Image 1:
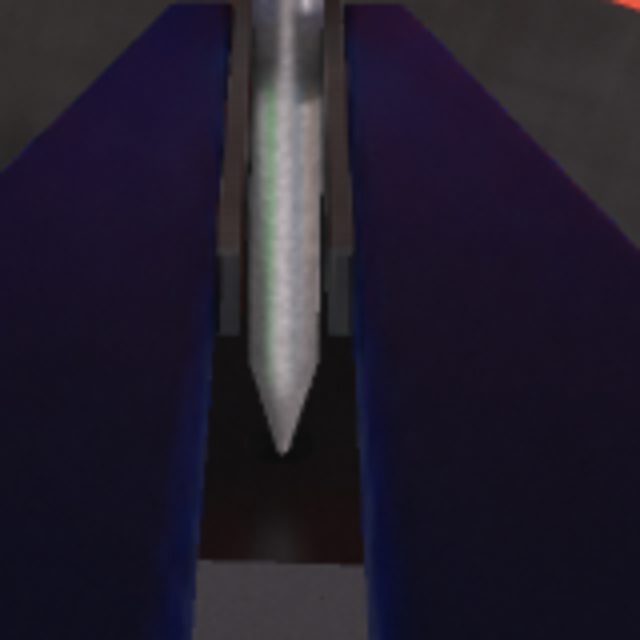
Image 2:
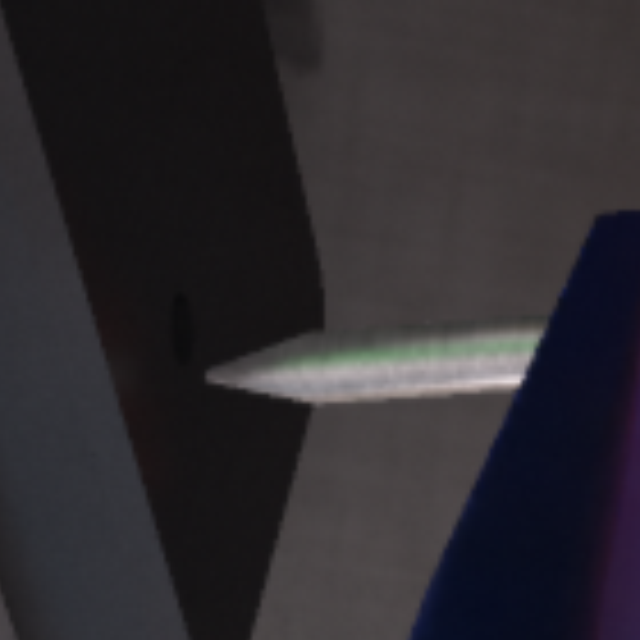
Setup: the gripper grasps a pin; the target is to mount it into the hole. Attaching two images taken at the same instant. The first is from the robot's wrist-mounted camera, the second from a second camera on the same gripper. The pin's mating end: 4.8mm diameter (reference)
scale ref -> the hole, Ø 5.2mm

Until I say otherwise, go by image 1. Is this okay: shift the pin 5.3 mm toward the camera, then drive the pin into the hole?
Not yet. That move goes the wrong way. Tilt the pin's back end 2° right, pivoting on its tip. Move the pin 5.3 mm away from the camera. Then push it straight in.
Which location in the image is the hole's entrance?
x=280, y=443
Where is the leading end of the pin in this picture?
x=282, y=450
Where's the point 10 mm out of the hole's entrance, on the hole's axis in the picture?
x=288, y=319
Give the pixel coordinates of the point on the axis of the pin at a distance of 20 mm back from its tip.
x=286, y=188
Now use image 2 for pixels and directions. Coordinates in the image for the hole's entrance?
x=182, y=329
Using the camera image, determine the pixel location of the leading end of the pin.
x=207, y=375
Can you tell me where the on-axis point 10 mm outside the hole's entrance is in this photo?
x=327, y=323
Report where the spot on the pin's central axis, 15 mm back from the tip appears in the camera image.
x=429, y=359
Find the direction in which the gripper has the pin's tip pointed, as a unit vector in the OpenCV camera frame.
[-1.00, 0.07, 0.06]
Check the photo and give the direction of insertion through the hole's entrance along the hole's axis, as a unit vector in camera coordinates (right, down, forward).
[-1.00, 0.04, 0.03]
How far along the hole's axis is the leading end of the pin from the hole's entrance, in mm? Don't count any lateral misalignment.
2.8 mm
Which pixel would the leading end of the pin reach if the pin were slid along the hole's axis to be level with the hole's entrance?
x=165, y=377
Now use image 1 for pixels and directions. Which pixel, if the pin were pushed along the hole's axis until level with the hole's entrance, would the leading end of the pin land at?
x=280, y=485
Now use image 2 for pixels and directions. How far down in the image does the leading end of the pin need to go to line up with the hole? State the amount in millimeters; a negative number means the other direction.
-3.2
